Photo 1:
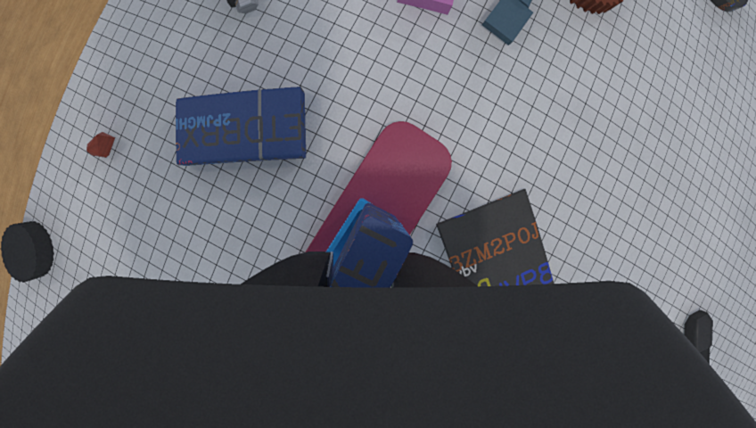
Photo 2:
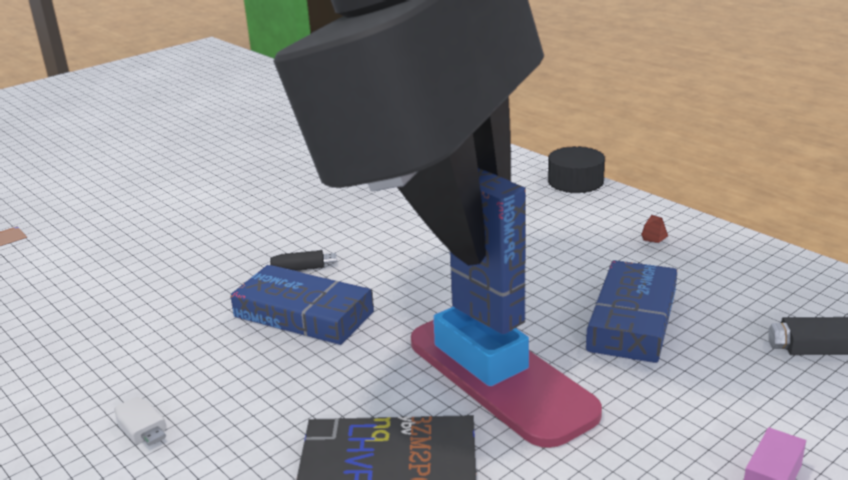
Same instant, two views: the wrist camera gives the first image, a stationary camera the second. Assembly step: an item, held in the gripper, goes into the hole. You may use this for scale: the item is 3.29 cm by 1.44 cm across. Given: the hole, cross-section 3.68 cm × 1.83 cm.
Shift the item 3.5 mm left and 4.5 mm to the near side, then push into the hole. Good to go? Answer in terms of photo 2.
No. That move goes the wrong way. Twist the item 6° clockwise, as seen from its back end. Move the item 3.5 mm left and 4.5 mm to the far side. Then push it straight in.
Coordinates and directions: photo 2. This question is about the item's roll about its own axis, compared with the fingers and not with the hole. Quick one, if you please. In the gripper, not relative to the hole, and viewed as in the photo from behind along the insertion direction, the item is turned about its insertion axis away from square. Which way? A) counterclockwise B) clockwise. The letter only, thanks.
B
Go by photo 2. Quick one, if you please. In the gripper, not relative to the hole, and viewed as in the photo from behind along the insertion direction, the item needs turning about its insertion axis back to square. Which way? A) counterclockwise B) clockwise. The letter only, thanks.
A
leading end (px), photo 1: [364, 244]
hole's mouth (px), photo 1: [357, 252]
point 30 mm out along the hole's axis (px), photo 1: [355, 266]
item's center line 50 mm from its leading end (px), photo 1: [363, 271]
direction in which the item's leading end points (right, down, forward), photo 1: [-0.03, -0.08, 1.00]
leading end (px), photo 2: [488, 313]
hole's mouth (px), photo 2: [480, 325]
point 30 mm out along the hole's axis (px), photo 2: [478, 266]
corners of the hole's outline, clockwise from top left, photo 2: [438, 315], [471, 301], [523, 336], [490, 352]
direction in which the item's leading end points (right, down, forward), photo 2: [0.05, 0.88, 0.48]
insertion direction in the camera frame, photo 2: [0.05, 0.88, 0.48]
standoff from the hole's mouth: 9.4 mm
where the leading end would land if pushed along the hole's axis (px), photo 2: [488, 331]
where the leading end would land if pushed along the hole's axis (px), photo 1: [364, 241]
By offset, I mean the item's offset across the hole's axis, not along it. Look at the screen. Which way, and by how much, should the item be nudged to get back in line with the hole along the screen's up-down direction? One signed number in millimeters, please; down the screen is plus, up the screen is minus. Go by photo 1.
+4.8 mm
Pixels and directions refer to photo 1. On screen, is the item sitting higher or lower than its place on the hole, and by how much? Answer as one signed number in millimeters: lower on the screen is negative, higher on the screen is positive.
+4.8 mm
